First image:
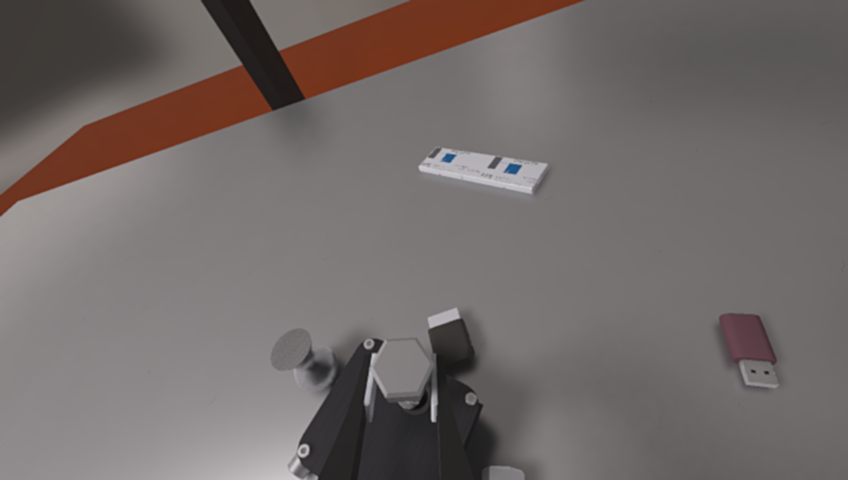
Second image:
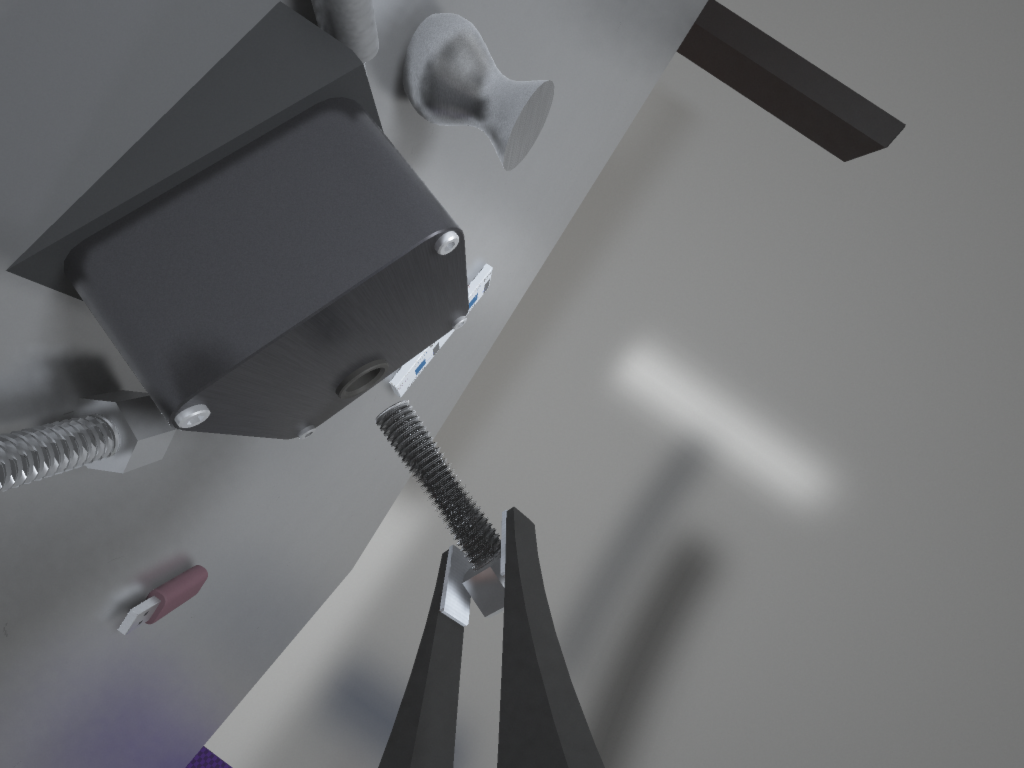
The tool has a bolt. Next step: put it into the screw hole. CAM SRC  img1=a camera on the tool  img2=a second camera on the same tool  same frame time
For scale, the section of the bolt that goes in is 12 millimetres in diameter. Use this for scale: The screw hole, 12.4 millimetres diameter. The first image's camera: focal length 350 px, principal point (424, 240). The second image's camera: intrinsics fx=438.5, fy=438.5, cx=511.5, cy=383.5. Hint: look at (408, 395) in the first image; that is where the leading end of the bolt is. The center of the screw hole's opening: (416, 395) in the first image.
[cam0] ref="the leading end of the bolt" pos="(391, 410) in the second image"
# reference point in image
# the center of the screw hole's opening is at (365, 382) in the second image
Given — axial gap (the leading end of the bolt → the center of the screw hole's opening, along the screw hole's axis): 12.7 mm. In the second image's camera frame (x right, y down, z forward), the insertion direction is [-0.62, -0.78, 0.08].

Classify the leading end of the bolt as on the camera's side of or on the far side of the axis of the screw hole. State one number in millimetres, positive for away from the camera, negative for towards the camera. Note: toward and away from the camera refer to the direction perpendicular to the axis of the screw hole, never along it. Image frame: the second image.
-3

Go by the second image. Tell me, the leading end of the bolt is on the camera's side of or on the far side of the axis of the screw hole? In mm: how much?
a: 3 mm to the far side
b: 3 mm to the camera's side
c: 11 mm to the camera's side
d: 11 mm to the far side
b

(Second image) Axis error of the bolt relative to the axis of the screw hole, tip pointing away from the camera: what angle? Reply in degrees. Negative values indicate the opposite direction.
1

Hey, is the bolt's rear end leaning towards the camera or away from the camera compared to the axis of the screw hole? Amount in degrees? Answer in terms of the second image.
Towards, 1 degree

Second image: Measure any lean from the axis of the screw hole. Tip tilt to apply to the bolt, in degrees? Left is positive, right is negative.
+3°

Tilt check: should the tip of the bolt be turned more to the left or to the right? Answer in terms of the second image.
left

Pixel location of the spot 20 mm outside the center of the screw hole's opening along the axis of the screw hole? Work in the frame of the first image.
(413, 387)

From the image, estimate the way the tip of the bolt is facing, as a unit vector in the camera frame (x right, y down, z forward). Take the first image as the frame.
[0.00, 0.53, 0.85]

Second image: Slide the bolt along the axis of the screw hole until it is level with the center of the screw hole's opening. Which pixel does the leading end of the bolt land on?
(366, 377)

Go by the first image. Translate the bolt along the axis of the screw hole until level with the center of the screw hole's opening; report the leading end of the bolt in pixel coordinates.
(410, 400)

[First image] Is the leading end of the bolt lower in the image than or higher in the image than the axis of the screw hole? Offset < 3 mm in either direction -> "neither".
neither

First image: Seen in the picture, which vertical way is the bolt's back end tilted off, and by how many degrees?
Down, 2°

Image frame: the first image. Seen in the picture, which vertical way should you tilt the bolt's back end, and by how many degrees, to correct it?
Up, 2°
